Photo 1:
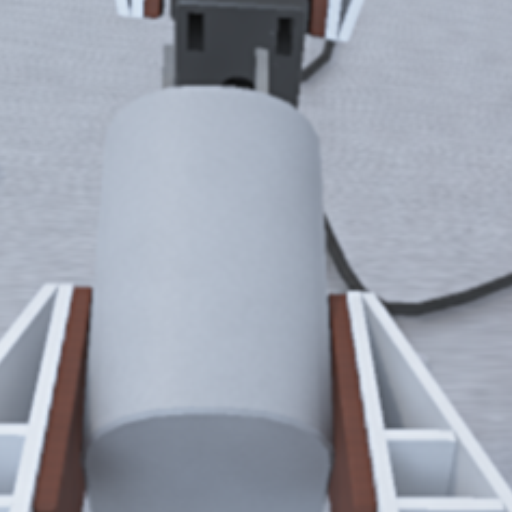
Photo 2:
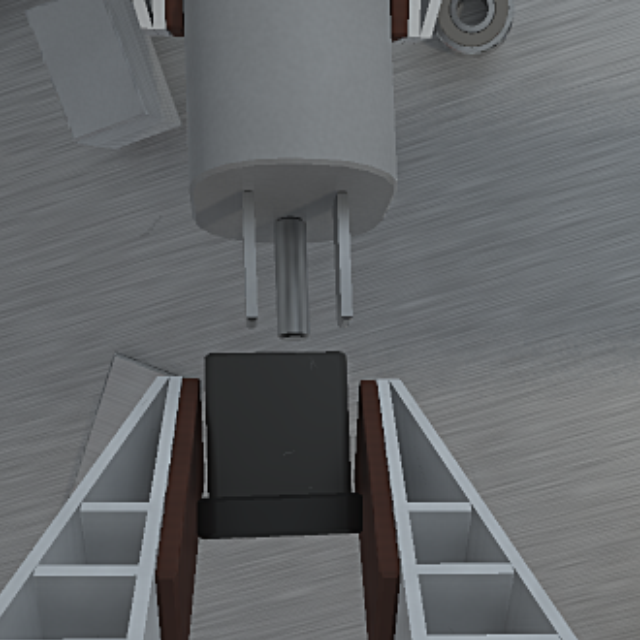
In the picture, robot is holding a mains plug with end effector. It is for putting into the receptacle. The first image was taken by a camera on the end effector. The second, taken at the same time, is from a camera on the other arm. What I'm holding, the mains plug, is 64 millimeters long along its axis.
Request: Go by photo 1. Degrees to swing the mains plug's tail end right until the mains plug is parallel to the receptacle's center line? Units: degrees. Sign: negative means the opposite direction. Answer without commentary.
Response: 0
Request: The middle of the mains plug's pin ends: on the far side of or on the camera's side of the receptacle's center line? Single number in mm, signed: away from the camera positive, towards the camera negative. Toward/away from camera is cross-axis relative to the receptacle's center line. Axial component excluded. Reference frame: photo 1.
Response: 1
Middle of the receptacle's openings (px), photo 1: [239, 61]
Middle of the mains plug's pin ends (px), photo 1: [215, 88]
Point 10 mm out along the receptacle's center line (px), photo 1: [239, 112]
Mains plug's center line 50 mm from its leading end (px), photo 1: [210, 386]
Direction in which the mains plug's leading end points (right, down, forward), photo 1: [-0.05, -0.86, 0.51]
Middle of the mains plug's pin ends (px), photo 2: [296, 331]
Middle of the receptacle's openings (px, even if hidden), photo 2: [273, 364]
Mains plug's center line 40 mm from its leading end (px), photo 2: [286, 55]
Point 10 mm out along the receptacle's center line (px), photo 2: [270, 294]
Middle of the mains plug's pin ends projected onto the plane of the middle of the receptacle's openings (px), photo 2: [297, 365]
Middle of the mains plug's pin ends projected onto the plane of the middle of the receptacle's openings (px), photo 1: [215, 63]
